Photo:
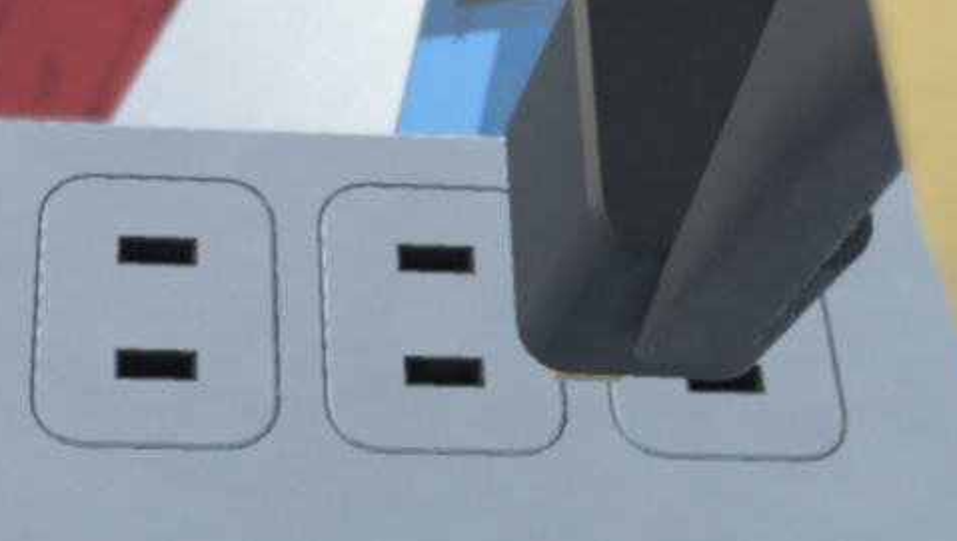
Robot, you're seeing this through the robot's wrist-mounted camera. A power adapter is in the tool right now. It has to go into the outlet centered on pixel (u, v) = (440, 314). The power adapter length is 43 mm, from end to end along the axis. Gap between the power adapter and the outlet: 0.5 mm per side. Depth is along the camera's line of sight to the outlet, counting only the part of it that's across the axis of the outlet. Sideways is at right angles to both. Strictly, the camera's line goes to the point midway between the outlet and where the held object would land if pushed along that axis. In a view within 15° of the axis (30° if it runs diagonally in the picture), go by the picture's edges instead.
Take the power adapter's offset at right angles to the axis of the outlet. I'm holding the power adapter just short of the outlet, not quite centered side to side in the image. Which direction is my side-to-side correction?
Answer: Leftward.
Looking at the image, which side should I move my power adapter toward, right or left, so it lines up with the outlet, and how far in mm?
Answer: Left, 12.0 mm
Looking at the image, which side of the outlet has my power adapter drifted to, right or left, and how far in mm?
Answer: Right, 12.0 mm
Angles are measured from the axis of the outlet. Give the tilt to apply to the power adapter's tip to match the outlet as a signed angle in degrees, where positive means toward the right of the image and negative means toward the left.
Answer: +2.1°
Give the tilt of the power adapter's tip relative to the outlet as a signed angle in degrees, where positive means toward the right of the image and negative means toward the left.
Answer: -2.1°
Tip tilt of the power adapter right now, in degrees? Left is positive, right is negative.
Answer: +2.1°
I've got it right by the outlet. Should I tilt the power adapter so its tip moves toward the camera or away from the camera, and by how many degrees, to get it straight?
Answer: Tip toward the camera, 4.0°
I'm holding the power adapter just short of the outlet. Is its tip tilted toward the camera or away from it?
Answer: Away from the camera.
